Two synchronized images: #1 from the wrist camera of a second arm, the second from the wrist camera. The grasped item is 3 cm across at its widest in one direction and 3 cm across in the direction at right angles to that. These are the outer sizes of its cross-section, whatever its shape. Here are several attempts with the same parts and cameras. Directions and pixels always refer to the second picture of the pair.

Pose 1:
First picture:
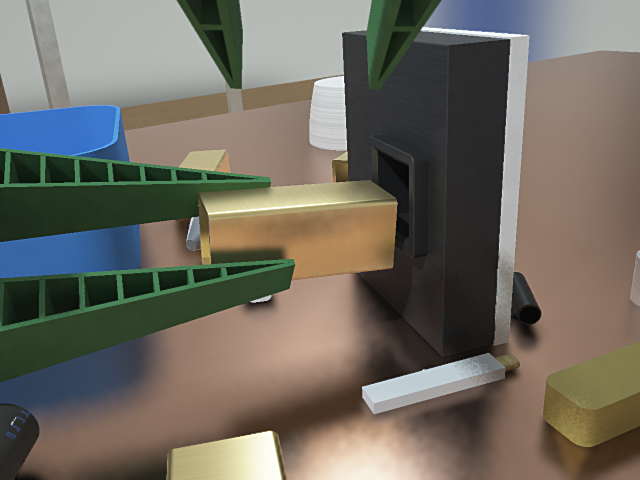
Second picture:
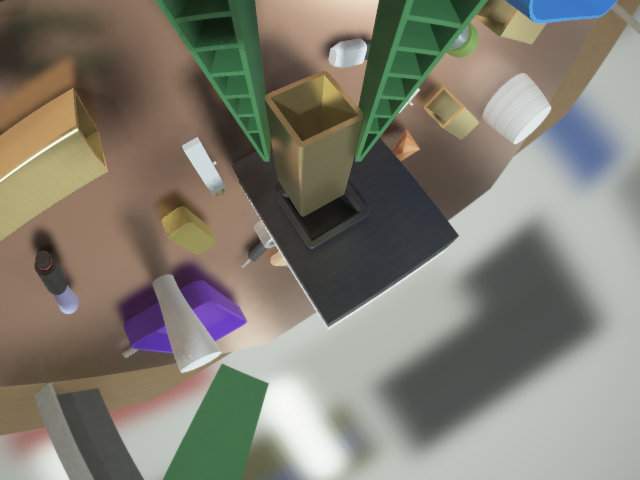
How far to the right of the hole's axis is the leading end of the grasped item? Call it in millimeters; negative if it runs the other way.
-5.3
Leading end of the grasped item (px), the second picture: (310, 184)
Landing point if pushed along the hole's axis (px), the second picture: (311, 188)
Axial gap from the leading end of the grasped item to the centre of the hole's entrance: 4.5 mm

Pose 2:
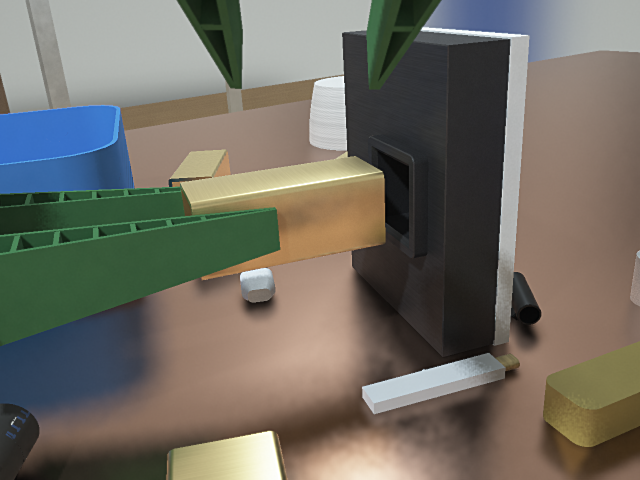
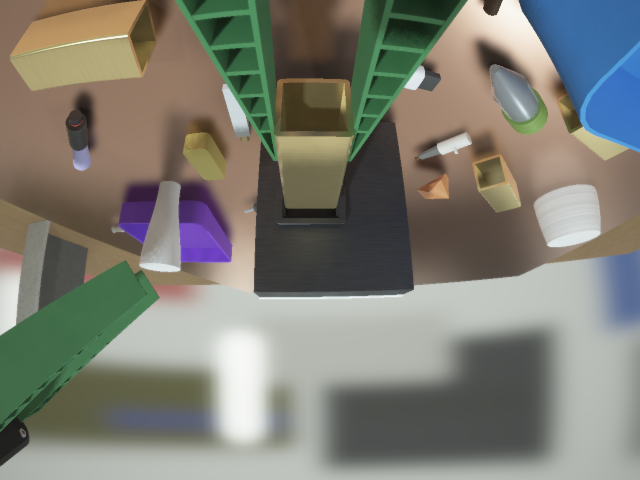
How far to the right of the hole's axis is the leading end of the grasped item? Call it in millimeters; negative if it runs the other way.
0.0
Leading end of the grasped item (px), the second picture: (310, 184)
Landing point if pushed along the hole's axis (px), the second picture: (310, 191)
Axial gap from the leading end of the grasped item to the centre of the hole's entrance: 9.1 mm

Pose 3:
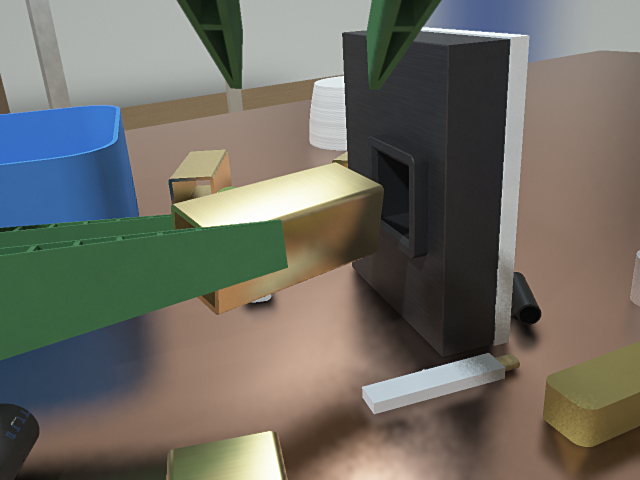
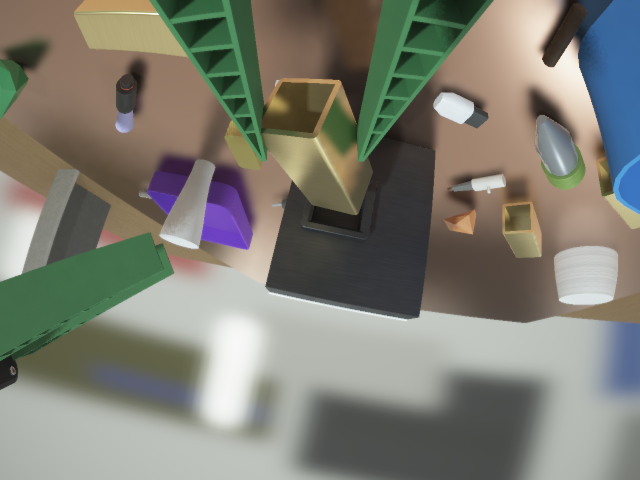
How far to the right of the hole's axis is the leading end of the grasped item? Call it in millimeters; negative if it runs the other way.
-1.3
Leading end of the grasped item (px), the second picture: (341, 186)
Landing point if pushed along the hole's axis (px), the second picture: (339, 198)
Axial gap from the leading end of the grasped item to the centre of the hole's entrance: 16.3 mm

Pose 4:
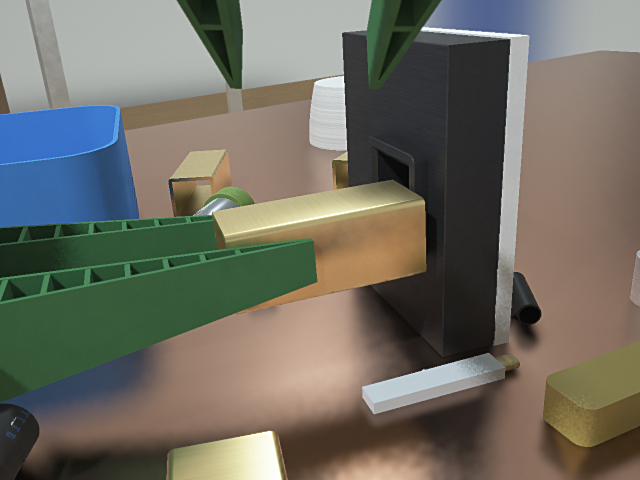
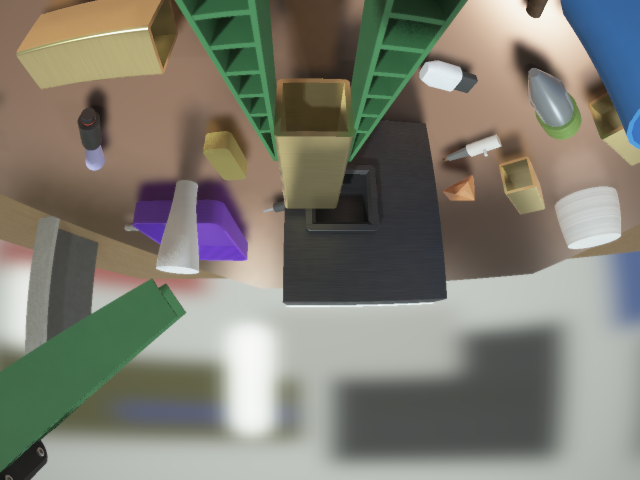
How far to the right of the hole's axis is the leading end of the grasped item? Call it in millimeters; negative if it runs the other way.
-18.6
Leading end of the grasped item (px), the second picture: (310, 184)
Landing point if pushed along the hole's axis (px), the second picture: (310, 185)
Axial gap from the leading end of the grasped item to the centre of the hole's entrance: 0.8 mm

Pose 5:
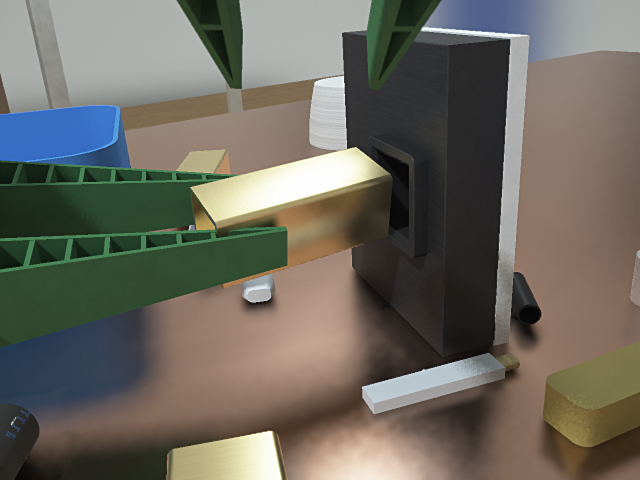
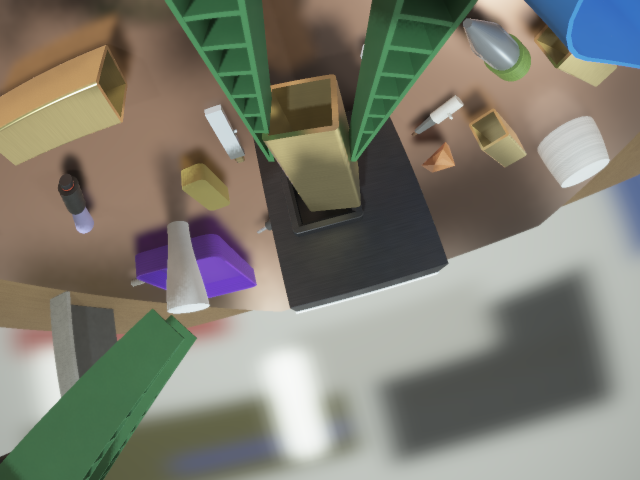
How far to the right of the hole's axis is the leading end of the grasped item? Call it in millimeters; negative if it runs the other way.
8.5
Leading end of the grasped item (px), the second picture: (333, 185)
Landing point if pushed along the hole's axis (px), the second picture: (334, 189)
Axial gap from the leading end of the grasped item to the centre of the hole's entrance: 4.7 mm

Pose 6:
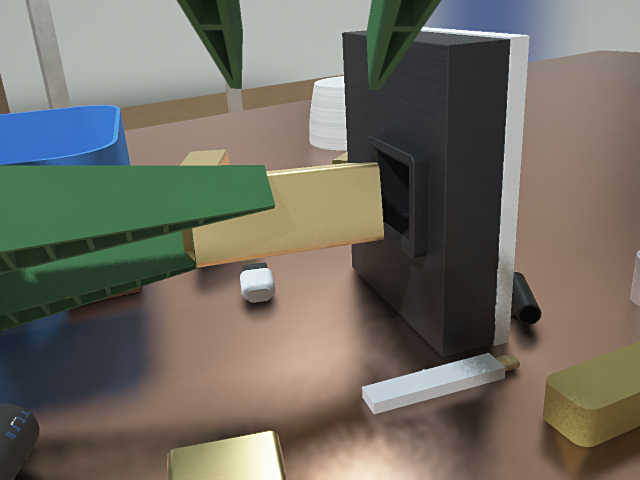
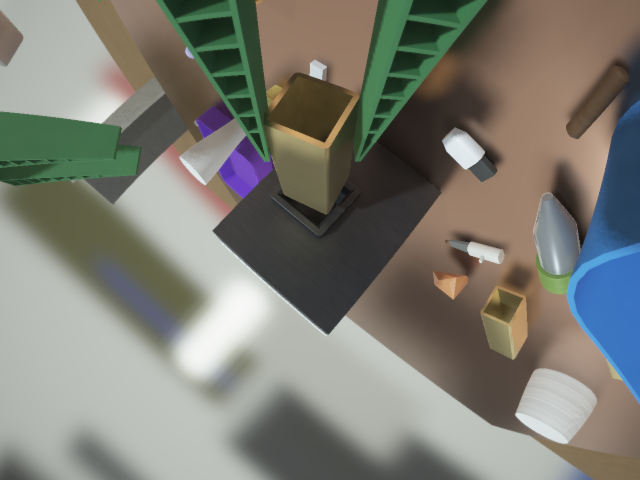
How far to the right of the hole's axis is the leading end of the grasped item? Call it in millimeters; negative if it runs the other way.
-0.2
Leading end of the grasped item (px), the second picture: (316, 183)
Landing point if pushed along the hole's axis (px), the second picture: (315, 191)
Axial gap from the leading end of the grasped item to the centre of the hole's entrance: 11.0 mm
